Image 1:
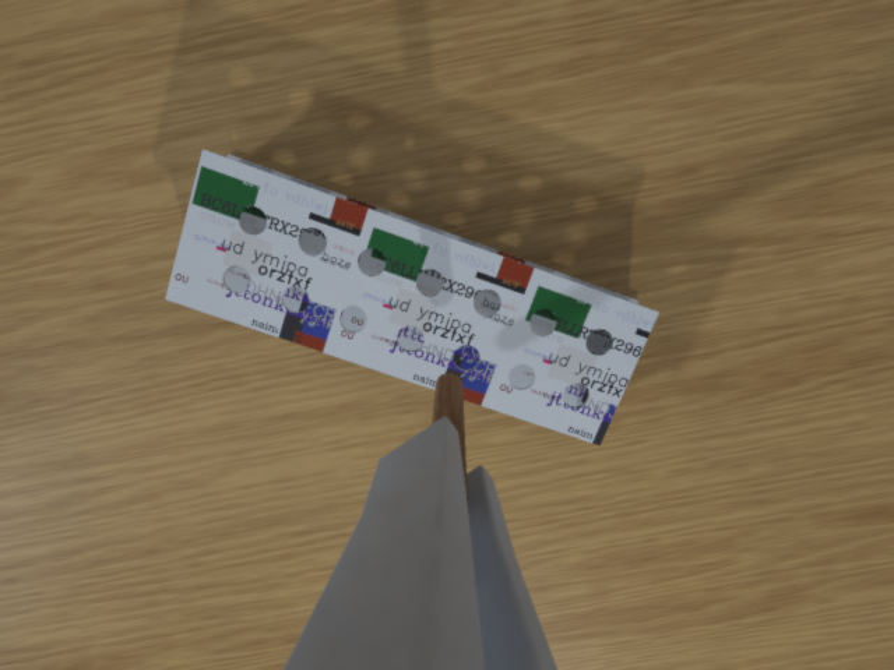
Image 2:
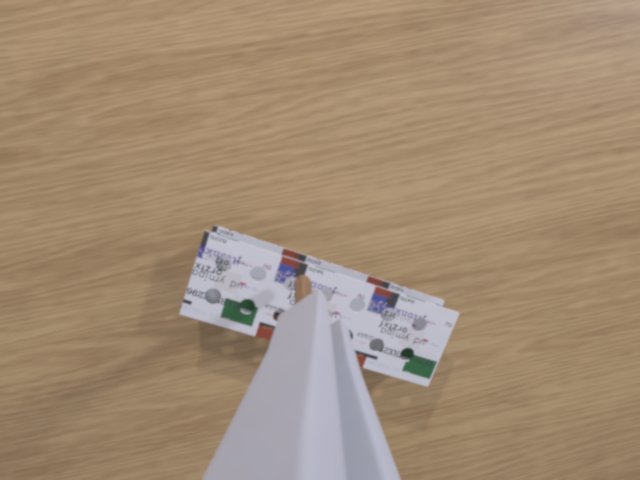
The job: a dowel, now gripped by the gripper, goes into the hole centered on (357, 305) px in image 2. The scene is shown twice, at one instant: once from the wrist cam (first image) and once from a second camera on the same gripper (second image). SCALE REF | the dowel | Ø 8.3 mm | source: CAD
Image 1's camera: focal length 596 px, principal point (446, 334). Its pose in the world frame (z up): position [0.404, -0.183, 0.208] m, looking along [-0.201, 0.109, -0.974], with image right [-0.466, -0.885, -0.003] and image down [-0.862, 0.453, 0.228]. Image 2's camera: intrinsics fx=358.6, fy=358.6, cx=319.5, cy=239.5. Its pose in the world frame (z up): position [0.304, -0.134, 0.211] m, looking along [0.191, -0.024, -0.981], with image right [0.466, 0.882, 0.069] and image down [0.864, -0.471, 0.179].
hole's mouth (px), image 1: (353, 319)
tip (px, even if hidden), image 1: (449, 385)
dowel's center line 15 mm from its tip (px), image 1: (448, 402)
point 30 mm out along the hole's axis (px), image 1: (335, 341)
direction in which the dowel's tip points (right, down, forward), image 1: [0.01, -0.23, 0.97]
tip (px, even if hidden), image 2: (302, 282)
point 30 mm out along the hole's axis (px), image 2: (368, 327)
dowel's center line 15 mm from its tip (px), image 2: (303, 291)
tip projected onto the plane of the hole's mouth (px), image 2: (302, 275)
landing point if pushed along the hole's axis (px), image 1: (449, 373)
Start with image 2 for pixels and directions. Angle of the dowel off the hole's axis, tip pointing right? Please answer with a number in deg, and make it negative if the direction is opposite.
-1
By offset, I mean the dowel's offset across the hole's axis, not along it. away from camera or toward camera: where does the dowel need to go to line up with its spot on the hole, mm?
away from camera, 25.7 mm
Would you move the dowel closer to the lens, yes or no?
No
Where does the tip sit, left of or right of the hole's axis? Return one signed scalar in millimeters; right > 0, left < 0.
-24.2
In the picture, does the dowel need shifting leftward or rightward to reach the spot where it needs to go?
It needs shifting rightward.
